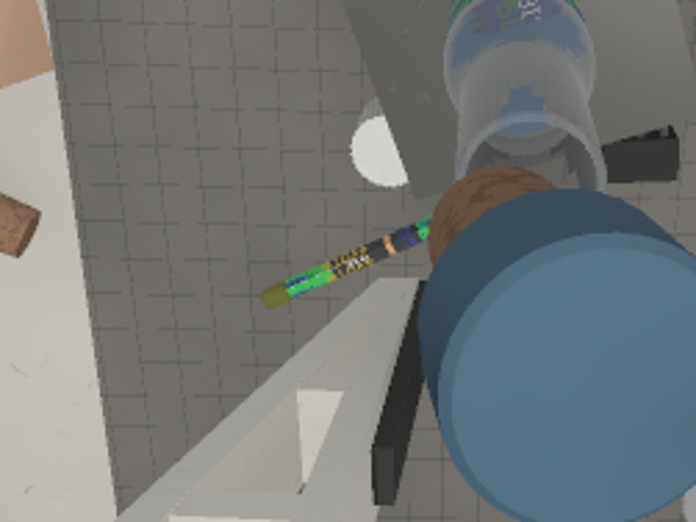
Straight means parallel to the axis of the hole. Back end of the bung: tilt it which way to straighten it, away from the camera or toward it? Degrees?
Away from the camera, 5°
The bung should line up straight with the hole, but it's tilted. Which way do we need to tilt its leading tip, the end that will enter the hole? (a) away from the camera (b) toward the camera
b
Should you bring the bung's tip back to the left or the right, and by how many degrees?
The right, 10°
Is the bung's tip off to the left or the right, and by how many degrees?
The left, 10°
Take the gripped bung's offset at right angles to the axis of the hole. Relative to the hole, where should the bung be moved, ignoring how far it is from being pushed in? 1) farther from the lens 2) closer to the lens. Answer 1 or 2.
1
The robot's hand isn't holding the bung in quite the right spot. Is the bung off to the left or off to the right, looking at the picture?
It's off to the left.
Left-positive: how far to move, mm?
-4.3 mm
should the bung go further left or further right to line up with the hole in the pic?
further right
